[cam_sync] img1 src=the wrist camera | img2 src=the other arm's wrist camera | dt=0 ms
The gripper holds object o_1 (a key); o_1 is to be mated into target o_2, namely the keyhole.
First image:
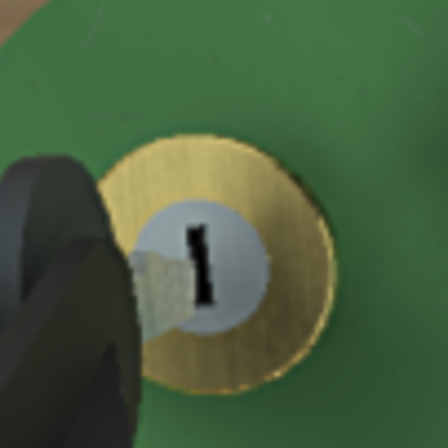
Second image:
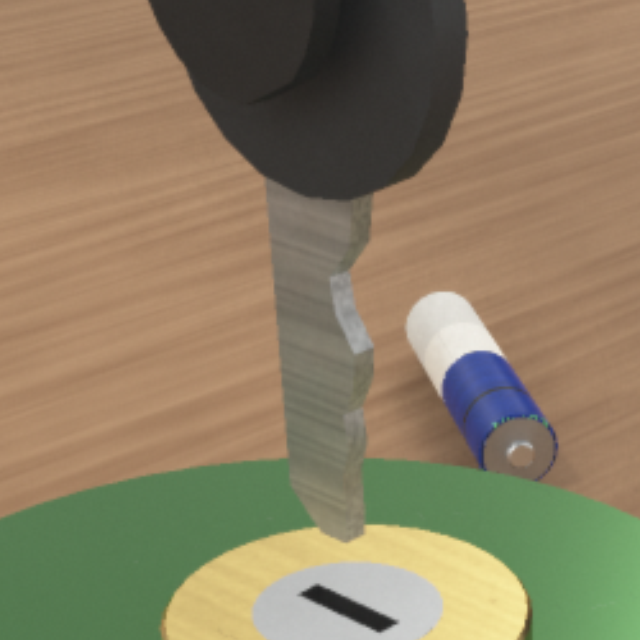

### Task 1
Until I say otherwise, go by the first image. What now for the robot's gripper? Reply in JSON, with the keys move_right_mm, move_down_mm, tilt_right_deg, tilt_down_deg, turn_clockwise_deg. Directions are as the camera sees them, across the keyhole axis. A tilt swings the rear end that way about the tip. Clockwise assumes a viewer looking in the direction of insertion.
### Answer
{"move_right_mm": 0.0, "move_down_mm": 0.0, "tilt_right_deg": 0, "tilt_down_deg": 0, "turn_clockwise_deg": 0}
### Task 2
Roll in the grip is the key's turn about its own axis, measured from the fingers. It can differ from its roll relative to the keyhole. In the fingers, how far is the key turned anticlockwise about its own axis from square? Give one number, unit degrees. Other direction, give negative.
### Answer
6
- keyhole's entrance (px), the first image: x=199, y=266
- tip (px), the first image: x=185, y=272
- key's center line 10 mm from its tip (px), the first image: x=160, y=282
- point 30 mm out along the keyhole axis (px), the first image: x=120, y=296
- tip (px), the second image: x=342, y=533
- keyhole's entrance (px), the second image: x=348, y=608
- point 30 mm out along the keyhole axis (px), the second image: x=323, y=234
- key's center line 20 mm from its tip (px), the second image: x=326, y=281
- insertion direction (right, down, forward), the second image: [-0.02, 0.83, 0.55]
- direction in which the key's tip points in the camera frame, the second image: [-0.02, 0.83, 0.55]
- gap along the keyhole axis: 6.6 mm
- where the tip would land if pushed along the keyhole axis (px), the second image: x=347, y=608
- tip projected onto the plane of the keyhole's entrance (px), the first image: x=199, y=266
